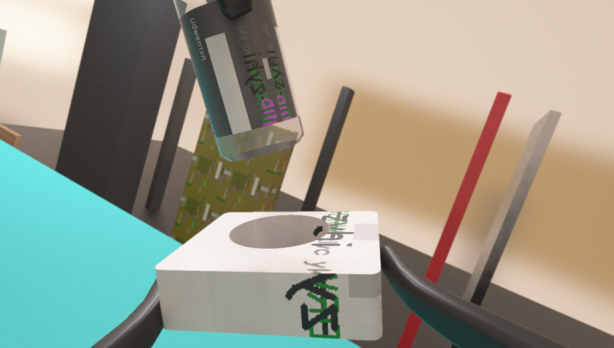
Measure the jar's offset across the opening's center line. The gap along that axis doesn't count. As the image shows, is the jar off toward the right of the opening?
No
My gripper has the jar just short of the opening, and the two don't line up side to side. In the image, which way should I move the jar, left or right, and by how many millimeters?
Right, 3.1 mm
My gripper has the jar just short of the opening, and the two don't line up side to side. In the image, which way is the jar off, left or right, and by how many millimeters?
Left, 3.1 mm
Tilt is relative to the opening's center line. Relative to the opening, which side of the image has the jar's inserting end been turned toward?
Right
